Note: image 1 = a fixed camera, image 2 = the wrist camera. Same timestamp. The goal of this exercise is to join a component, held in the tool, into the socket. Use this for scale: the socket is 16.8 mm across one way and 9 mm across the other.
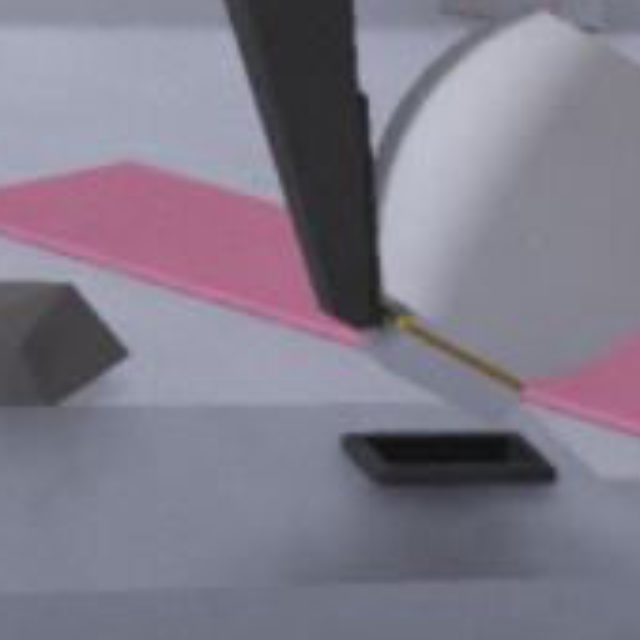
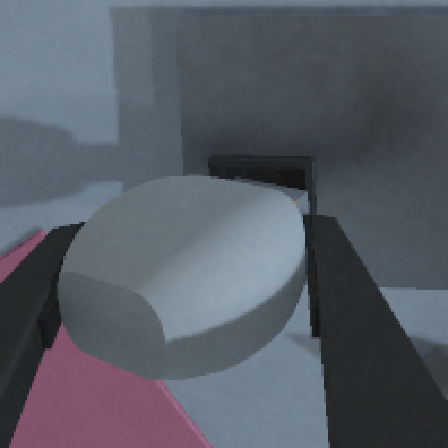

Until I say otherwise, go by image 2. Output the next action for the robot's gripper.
Swing the component's rear end 23 degrees right and 13 degrees closer to the camera, pivoting on its tip. Roll it 3 degrees clockwise, as seen from its rear end. Move the component 3.0 mm left and 1.7 mm farther from the camera. Then push it straight in.
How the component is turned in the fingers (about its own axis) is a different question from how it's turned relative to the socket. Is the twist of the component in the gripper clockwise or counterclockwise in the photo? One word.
counterclockwise
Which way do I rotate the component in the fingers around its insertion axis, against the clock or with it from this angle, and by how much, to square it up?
With the clock, 4°
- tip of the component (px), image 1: (427, 388)
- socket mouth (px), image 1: (449, 449)
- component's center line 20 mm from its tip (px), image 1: (521, 223)
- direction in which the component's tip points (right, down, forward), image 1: [-0.49, 0.87, -0.05]
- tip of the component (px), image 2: (274, 203)
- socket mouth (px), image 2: (261, 190)
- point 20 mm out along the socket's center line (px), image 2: (242, 238)
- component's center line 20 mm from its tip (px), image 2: (204, 255)
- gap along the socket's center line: 7.0 mm
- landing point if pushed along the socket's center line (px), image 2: (279, 188)
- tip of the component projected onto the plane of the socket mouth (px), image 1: (420, 451)
